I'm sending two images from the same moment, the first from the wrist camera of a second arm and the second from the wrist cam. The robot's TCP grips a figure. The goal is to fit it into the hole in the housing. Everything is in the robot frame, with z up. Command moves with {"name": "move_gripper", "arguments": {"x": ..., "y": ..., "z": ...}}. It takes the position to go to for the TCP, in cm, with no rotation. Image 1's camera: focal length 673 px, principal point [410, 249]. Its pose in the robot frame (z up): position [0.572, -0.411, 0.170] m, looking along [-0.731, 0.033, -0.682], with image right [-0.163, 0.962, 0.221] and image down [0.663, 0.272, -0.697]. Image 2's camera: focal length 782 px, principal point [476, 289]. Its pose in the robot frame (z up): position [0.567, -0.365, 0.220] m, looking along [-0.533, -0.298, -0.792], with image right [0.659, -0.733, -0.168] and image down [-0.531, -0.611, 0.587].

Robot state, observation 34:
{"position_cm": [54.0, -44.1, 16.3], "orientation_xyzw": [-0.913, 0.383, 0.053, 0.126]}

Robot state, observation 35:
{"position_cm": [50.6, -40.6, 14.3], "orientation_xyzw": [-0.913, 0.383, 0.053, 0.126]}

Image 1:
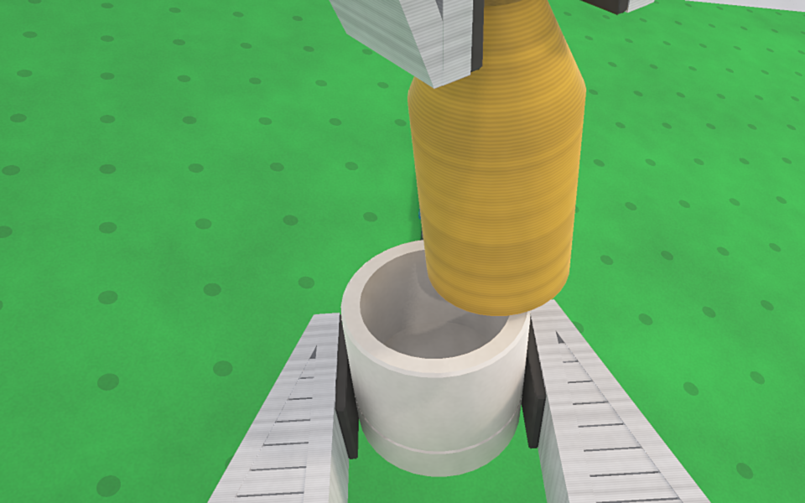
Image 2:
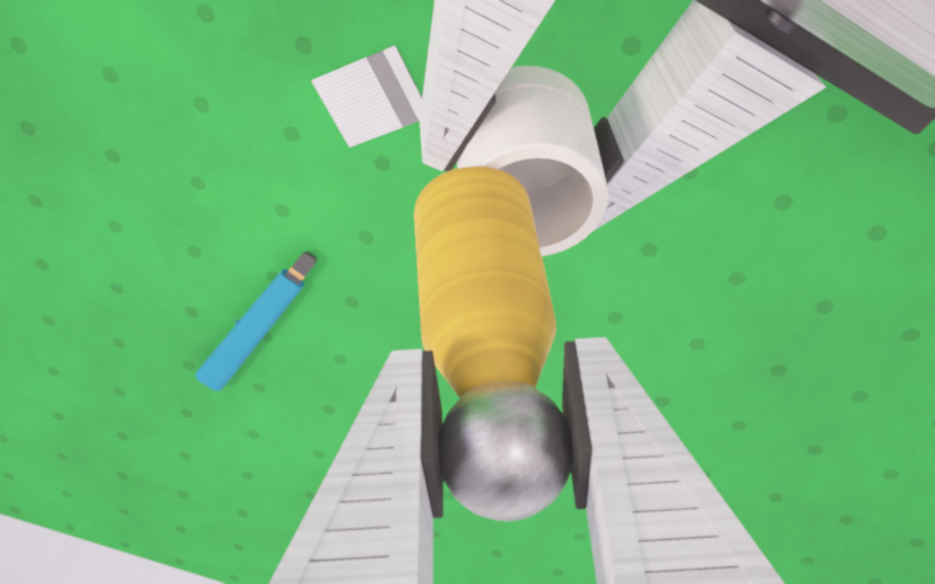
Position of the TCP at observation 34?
[54.0, -44.1, 16.3]
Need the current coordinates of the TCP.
[50.6, -40.6, 14.3]
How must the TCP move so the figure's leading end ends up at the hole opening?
{"name": "move_gripper", "arguments": {"x": 51.3, "y": -41.3, "z": 14.0}}
